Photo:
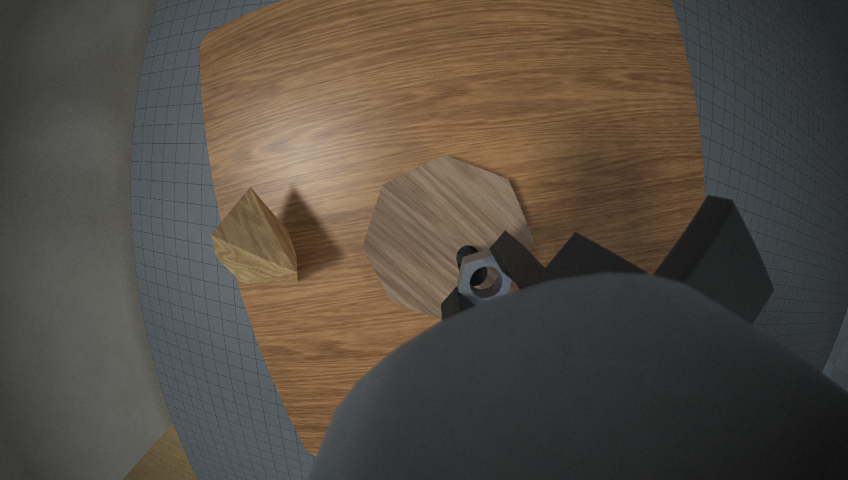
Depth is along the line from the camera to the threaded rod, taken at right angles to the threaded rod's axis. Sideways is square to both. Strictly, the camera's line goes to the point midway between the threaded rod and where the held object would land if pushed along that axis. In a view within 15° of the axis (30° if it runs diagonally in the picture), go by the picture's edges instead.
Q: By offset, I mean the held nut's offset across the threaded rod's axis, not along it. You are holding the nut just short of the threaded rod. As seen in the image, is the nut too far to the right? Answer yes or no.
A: Yes
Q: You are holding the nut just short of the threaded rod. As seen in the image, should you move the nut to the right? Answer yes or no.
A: No
